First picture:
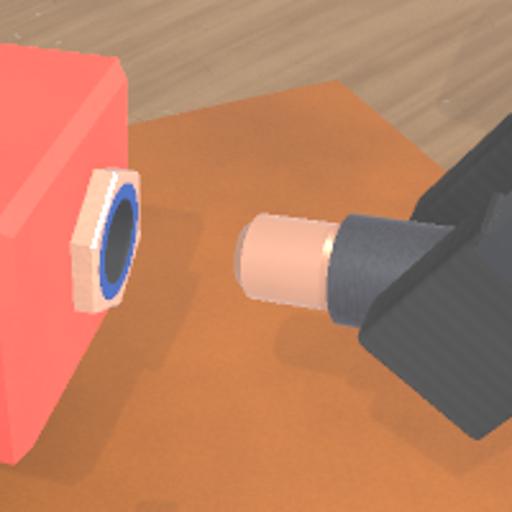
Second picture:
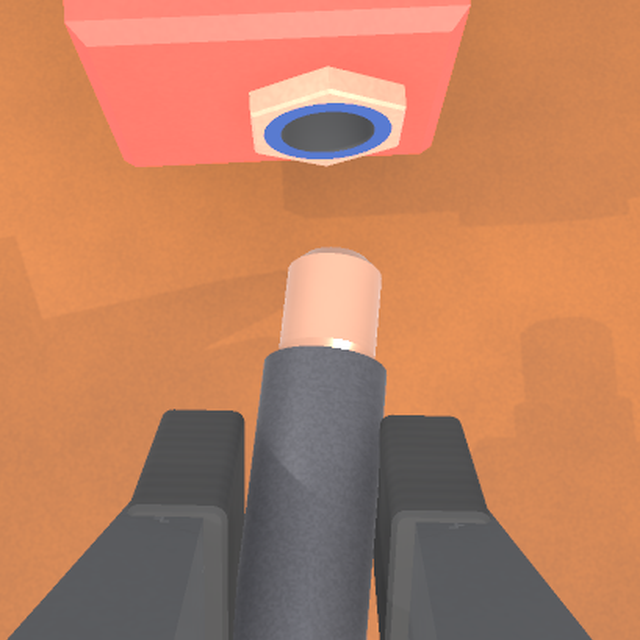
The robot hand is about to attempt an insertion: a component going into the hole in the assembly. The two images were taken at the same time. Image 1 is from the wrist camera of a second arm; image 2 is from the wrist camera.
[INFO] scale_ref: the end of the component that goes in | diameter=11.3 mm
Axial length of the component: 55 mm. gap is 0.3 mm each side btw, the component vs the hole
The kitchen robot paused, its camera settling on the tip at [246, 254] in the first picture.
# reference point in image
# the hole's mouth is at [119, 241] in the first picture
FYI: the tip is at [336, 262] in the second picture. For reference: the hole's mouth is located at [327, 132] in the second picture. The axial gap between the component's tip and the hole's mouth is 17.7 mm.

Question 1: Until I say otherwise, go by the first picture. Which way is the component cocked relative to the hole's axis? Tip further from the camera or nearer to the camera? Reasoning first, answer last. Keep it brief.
If it were straight, the component would be seen about 80° from end-on
It's seen about 67° from end-on
Its back end leans 80 - 67 = 13° nearer to the camera, so its tip points further from the camera
So: Further
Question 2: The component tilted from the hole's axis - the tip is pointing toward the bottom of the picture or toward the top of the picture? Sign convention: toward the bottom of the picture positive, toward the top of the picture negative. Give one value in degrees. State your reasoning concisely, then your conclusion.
Tip at [246, 254]
20 mm back along its center line: [391, 275]
If it were straight, that would be at [396, 282]
The difference has a component of 5.2 px toward the top of the picture
At about 7.83 px/mm, that's 5.2 / 7.83 = 0.7 mm
Its back end leans asin(0.7 / 20) = 2° that way, so its tip points toward the bottom of the picture
So: 2
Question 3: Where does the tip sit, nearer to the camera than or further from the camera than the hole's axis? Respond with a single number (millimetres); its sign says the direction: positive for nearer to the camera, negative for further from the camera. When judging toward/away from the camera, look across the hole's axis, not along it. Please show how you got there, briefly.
The first picture: tip at [246, 254], hole at [119, 241]
The second picture: tip at [336, 262], hole at [327, 132]
Let g be the gap along the axis, d the offset away from the first picture's camera, and s the offset downward in the first picture
s ≈ -1.2 mm
In the first picture it looks 16.7 mm out along the axis: 0.96 g + 0.27 d = 16.7
In the second picture it looks -0.1 mm across the axis (right is positive): 0.78 d - 0.63 s = -0.1
Solving: g = 17.7 mm, d = -1.1 mm
So: 1.1
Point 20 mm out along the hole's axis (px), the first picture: [262, 267]
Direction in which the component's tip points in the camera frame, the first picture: [-0.89, -0.18, 0.42]
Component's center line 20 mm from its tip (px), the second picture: [320, 418]
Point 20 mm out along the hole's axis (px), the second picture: [338, 284]
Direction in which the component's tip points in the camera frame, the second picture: [0.09, -0.93, 0.36]
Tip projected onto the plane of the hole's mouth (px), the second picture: [327, 127]
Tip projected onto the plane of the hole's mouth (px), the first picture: [118, 231]
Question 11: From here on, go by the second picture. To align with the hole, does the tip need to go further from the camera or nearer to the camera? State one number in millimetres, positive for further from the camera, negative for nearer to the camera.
1.7
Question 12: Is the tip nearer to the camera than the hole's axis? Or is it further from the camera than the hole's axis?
Nearer
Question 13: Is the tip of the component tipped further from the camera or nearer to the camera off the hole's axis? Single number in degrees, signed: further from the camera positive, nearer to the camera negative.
10
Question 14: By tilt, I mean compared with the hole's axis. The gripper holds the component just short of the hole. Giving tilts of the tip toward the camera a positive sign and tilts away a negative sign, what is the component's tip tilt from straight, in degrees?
-10°
